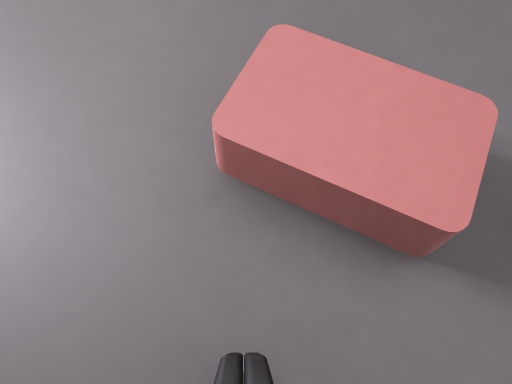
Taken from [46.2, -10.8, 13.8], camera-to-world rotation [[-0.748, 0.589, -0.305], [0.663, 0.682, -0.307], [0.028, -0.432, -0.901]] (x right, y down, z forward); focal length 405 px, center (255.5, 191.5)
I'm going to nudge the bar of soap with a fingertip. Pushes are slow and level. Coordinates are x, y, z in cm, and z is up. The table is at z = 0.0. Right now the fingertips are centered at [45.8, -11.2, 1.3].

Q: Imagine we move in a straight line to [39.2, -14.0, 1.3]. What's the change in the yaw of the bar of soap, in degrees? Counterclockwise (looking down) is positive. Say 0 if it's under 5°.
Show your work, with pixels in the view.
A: The push goes from [243, 363] to [333, 166].
In the view, it goes mostly up.
The center of mass is at [348, 135].
The push's line passes through the center of mass.
Pushing up, through the center of mass, slides it with almost no turn.
Answer: 0

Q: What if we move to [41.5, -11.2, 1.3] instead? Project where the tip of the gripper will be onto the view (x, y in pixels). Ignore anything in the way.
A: [347, 264]
